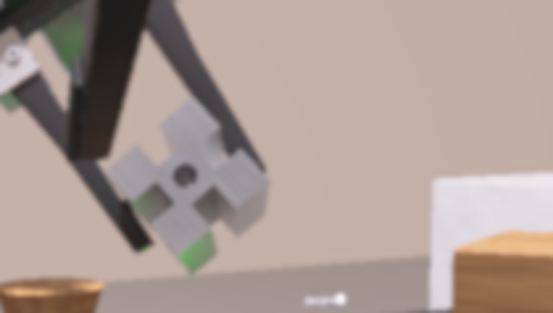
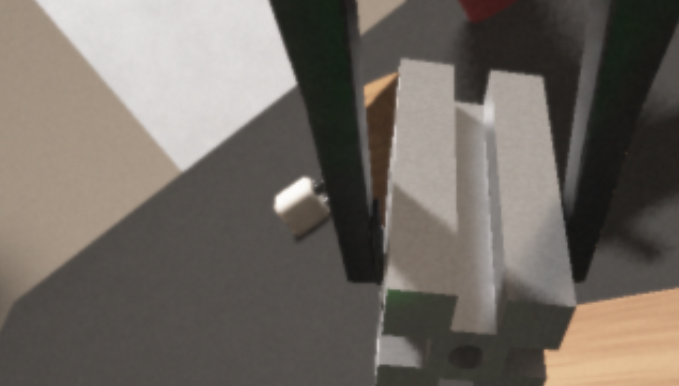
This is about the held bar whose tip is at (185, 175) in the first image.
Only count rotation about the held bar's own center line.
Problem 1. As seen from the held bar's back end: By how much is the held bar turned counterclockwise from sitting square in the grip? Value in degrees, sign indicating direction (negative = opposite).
-8

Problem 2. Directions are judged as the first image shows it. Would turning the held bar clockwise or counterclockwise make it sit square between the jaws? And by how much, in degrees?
8° clockwise
